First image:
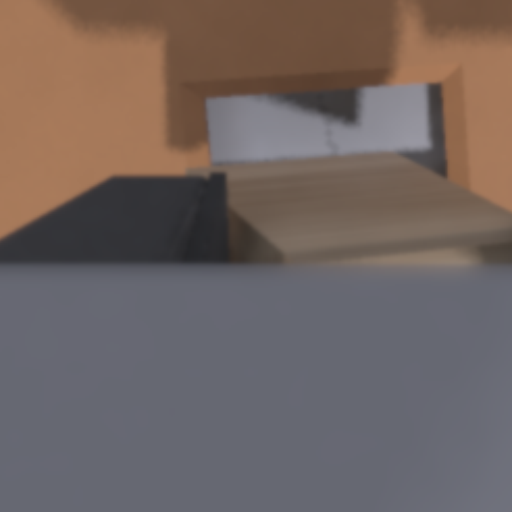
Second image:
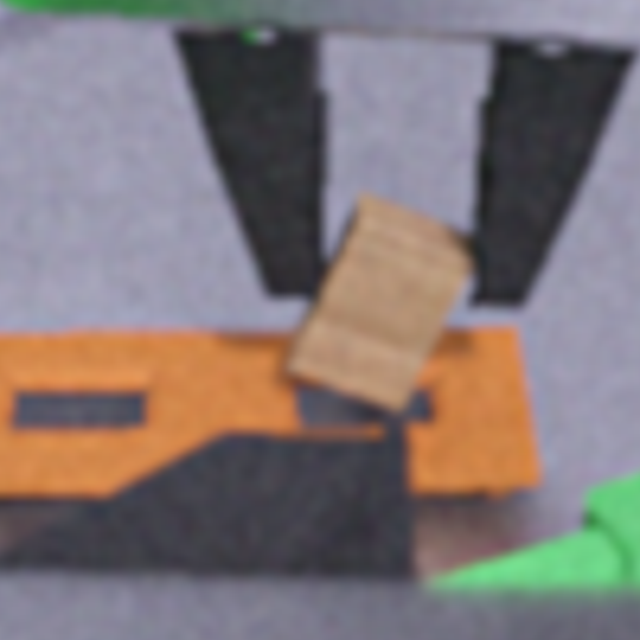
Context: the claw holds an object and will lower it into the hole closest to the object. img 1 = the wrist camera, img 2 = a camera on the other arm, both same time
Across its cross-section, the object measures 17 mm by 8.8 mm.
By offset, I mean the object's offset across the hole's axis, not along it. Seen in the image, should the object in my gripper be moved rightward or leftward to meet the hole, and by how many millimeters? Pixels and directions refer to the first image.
Rightward, 2 mm
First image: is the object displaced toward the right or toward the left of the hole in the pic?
toward the left
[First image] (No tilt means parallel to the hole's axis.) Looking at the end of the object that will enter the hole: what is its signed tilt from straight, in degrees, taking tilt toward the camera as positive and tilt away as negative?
-7°
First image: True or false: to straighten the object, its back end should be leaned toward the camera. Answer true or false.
false
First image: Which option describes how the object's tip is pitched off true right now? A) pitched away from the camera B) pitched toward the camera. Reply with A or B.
A
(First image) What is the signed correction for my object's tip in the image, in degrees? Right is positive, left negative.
21°
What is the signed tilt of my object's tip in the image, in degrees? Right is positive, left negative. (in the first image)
-21°
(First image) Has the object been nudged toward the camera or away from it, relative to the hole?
Away from it
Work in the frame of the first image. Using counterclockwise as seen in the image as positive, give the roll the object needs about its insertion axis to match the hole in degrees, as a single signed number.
4
